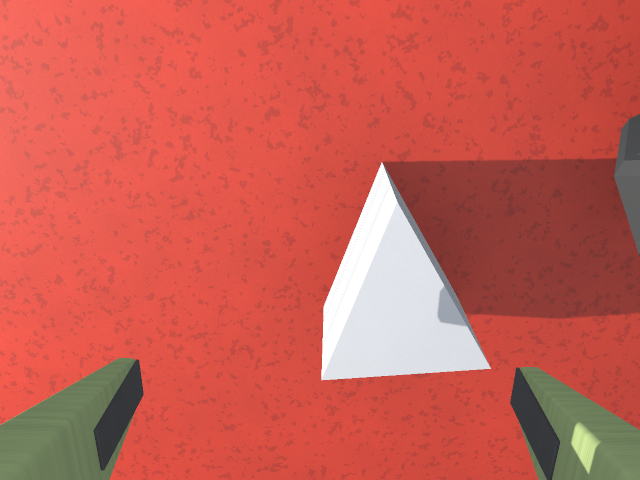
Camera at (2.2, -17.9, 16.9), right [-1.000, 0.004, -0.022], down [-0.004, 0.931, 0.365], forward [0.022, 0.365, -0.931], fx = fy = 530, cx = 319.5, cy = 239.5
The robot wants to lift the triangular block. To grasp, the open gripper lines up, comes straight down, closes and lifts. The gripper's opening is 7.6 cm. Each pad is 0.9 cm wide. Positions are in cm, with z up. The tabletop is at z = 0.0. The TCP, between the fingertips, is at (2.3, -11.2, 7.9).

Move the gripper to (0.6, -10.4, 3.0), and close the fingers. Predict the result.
It's held firmly, and lifts cleanly.
